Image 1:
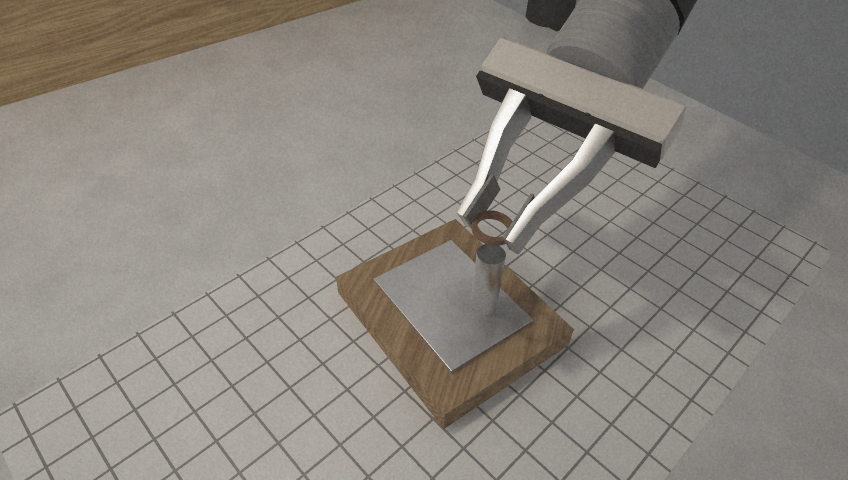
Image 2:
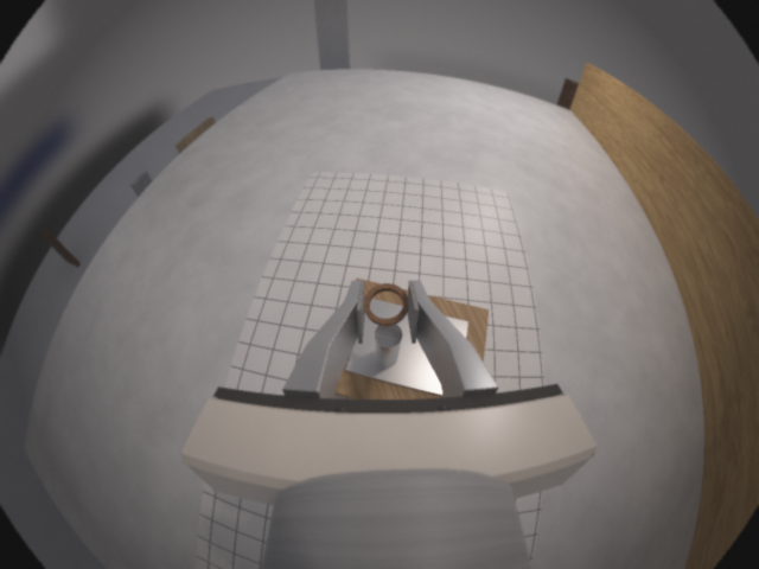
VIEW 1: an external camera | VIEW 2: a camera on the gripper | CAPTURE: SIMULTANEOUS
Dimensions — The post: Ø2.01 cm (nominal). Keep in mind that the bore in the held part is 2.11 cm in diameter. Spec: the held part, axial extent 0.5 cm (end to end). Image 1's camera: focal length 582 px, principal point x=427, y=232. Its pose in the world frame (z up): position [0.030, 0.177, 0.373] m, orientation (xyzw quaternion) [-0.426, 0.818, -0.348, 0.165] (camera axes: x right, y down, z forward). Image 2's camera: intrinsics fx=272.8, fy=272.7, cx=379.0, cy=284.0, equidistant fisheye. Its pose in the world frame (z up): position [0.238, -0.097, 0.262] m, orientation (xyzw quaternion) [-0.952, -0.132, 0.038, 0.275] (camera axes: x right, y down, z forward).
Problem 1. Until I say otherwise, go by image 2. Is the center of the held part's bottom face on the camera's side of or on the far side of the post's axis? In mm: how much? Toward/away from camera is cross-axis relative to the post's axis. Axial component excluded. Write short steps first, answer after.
Image 2: leading end at x=386, y=306, post at x=388, y=334
Image 1: leading end at x=492, y=230, post at x=491, y=253
Let g be the gap along the axis, d the offset away from image 2's camera, and s the offset to the right in image 2
s ≈ -2.5 mm
In image 2 it looks 17.6 mm out along the axis: 0.37 g + 0.93 d + 0.02 s = 17.6
In image 1 it looks 14.9 mm out along the axis: 0.69 g - 0.61 d + 0.38 s = 14.9
Solving: g = 29.4 mm, d = 7.3 mm
=> 7.3 mm to the far side
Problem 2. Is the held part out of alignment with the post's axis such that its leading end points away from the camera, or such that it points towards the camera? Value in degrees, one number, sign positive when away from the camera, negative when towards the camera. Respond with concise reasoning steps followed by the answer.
Leading end at x=386, y=306
10 mm back along its center line: x=385, y=299
If it were straight, that would be at x=386, y=298
The difference has a component of 0.7 px towards the camera
At about 1.46 px/mm, that's 0.7 / 1.46 = 0.5 mm
Its back end leans asin(0.5 / 10) = 3° that way, so its leading end points away from the camera
=> 3
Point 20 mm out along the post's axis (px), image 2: x=389, y=322
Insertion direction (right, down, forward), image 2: [0.00, 0.53, 0.85]
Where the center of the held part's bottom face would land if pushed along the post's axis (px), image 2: x=385, y=324
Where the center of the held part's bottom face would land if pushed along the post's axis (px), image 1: x=487, y=261
